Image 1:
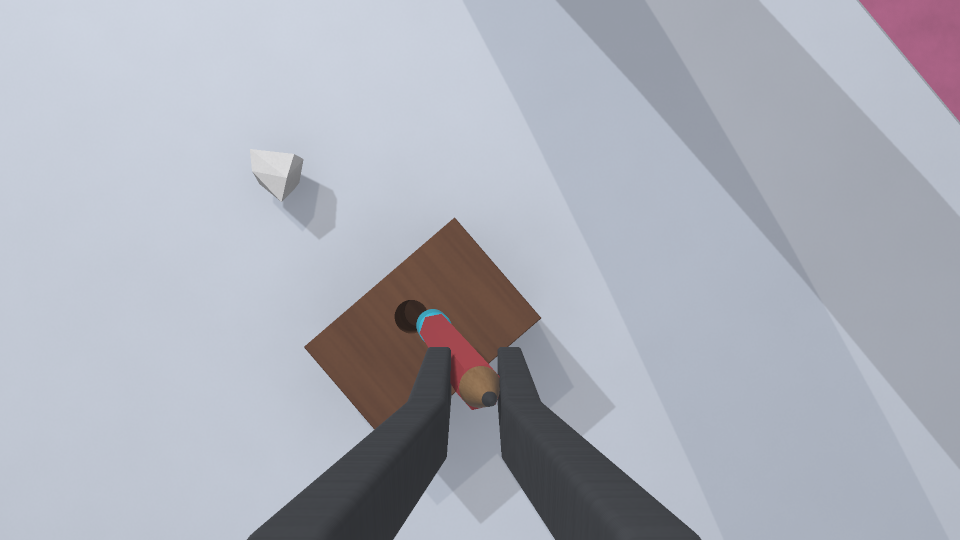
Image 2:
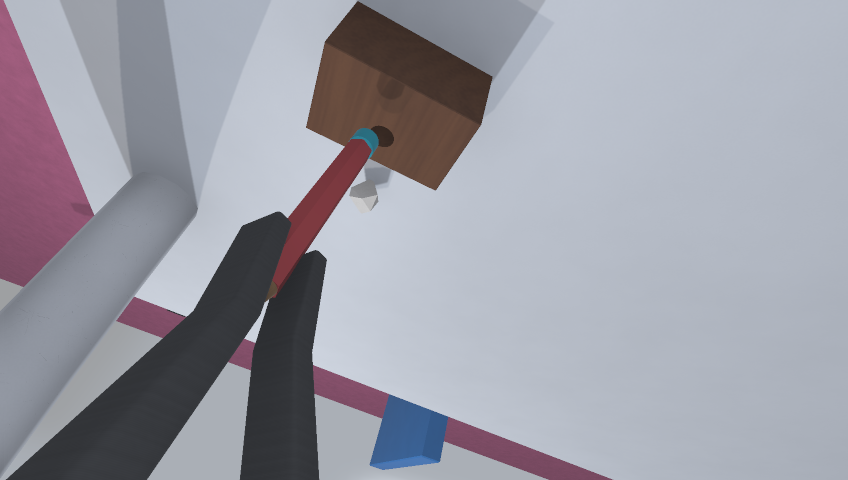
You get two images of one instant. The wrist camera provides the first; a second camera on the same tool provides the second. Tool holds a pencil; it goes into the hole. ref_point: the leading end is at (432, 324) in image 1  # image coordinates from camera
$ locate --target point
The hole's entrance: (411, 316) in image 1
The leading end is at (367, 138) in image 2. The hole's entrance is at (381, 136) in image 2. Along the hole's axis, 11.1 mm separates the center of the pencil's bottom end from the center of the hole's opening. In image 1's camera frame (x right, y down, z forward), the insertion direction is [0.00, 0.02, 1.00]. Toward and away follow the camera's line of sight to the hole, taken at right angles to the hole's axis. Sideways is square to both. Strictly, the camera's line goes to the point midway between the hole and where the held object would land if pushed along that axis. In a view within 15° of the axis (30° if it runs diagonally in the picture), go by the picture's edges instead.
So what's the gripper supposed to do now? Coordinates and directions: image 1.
Tilt the pencil's rear end 10° to the left and 5° toward the top of the picture, pivoting on its leading end. Shift the pencil 7.0 mm to the left and 1.7 mm toward the top of the picture. Then push it straight in.

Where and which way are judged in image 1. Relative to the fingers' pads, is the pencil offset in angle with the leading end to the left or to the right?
left

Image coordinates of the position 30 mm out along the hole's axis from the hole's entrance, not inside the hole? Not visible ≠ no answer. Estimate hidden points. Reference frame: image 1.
(401, 322)

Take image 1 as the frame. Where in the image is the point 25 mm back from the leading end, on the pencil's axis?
(443, 339)

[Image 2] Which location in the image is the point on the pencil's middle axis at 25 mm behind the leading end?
(342, 172)

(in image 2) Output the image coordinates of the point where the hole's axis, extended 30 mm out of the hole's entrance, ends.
(357, 187)

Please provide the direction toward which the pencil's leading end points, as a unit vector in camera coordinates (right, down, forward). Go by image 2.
[0.22, -0.63, 0.75]

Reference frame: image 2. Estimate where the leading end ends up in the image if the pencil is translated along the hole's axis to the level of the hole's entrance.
(376, 121)

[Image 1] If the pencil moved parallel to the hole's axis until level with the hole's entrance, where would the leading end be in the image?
(434, 322)
